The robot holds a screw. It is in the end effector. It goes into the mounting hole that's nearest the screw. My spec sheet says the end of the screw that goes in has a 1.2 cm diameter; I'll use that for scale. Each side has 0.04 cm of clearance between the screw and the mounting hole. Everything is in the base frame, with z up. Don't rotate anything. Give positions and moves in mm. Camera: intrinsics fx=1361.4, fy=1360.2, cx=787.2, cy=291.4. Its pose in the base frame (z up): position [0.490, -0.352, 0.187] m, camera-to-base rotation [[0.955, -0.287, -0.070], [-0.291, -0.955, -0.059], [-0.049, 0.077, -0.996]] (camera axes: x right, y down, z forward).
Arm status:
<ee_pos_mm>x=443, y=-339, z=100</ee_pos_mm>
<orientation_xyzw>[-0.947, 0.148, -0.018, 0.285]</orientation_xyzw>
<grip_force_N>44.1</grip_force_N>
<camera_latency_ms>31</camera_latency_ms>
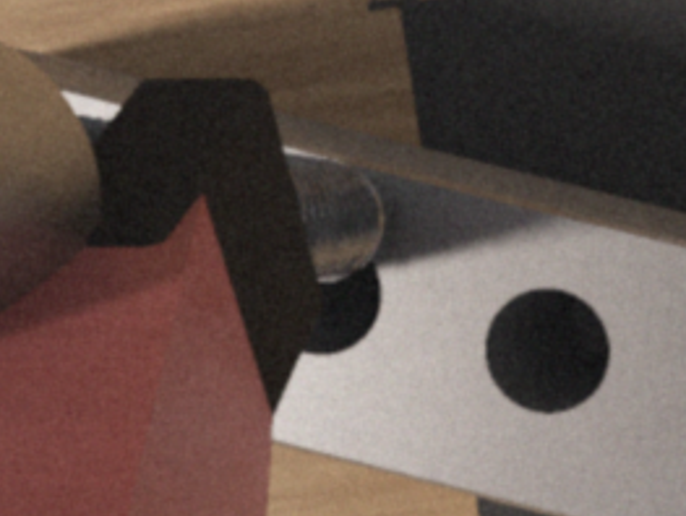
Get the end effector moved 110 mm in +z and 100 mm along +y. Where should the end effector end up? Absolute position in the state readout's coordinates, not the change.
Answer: x=443, y=-239, z=210

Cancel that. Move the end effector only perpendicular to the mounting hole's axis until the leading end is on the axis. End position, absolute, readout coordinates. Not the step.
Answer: x=439, y=-345, z=100
